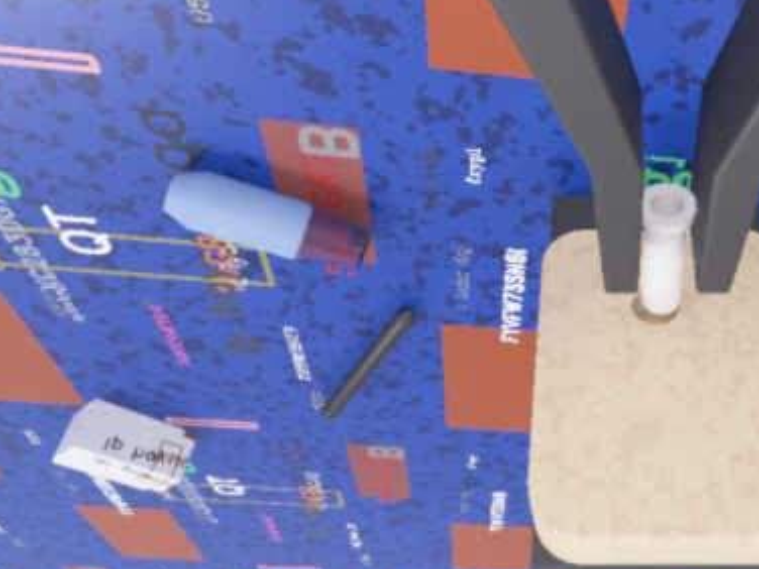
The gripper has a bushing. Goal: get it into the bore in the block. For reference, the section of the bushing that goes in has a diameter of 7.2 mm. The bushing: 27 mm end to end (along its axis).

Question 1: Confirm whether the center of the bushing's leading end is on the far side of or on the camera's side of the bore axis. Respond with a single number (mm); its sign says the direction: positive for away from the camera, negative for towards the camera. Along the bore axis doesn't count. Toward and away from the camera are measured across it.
-2.6

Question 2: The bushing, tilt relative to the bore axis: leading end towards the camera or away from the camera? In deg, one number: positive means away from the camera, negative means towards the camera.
+1

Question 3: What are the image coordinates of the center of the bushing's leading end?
[660, 298]

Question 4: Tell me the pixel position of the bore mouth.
[655, 305]

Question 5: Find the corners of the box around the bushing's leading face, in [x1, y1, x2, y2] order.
[642, 283, 679, 314]

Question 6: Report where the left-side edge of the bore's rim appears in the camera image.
[632, 303]

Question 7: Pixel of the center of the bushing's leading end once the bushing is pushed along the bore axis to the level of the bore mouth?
[659, 316]

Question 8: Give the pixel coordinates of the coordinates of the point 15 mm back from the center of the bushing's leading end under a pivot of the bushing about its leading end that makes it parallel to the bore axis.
[664, 248]
